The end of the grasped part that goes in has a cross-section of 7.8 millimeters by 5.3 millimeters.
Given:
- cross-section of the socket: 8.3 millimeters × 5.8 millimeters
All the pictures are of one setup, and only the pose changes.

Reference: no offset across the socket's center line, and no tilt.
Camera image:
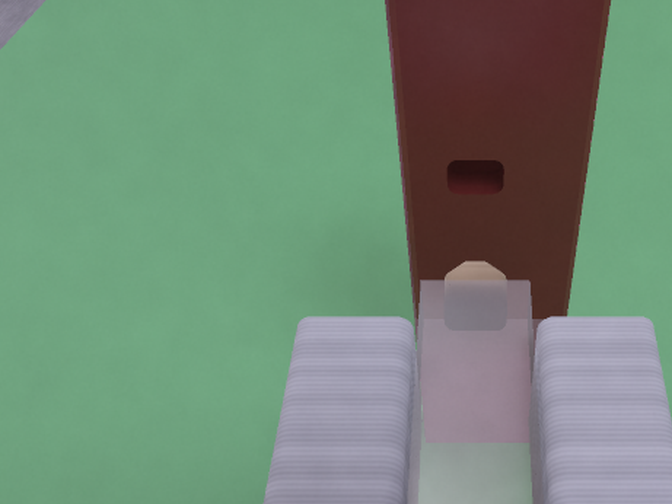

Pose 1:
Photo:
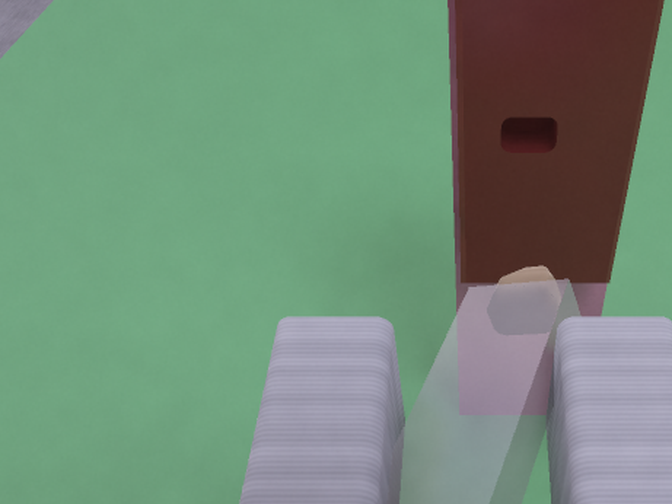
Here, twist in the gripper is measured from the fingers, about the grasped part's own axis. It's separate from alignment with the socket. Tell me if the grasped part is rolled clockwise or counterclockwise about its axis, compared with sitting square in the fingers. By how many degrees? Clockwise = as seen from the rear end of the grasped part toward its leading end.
21° counterclockwise

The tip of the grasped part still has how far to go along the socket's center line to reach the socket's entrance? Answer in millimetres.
26.2 mm

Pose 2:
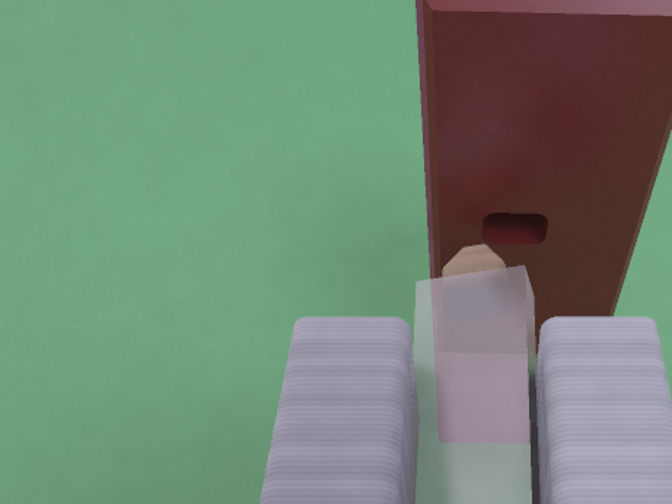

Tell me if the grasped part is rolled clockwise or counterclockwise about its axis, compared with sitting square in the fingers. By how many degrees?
14° counterclockwise

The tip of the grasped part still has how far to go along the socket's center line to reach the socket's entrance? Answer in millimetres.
3.0 mm

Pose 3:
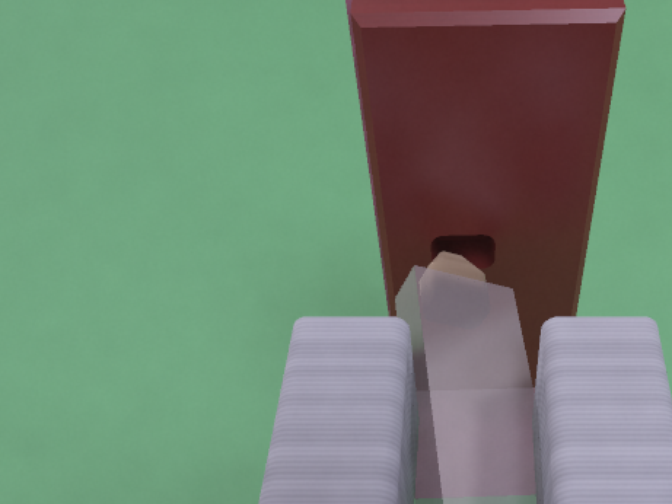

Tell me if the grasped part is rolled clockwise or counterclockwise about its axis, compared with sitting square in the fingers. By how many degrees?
27° clockwise

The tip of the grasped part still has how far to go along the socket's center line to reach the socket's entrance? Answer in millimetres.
1.3 mm

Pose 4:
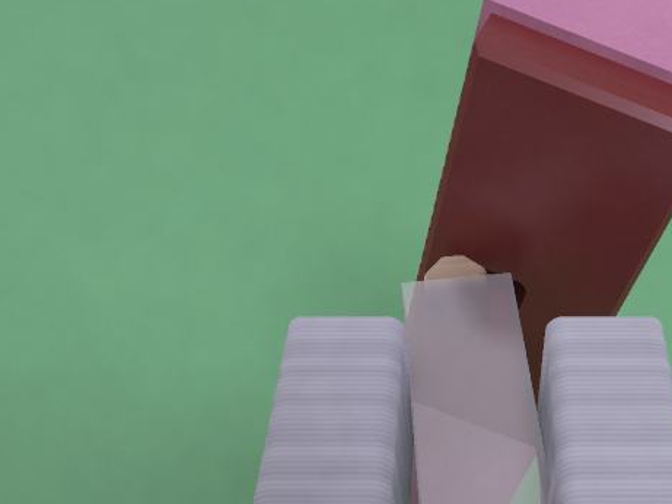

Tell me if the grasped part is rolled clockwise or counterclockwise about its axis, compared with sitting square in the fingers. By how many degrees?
1° counterclockwise

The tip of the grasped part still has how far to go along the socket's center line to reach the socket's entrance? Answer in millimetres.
1.3 mm
